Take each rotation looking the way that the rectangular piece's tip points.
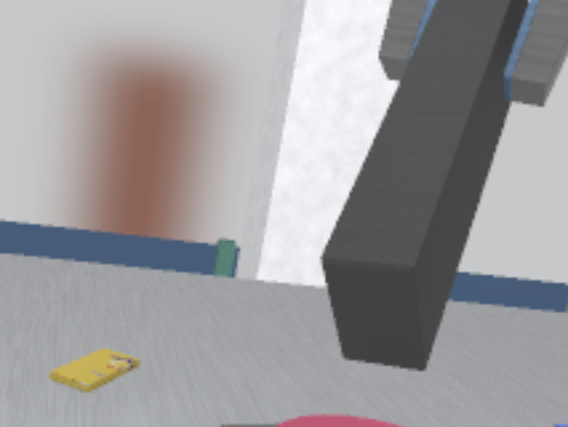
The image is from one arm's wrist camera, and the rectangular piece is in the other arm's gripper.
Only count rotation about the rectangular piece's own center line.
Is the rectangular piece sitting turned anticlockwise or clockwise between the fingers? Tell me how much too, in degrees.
10° clockwise
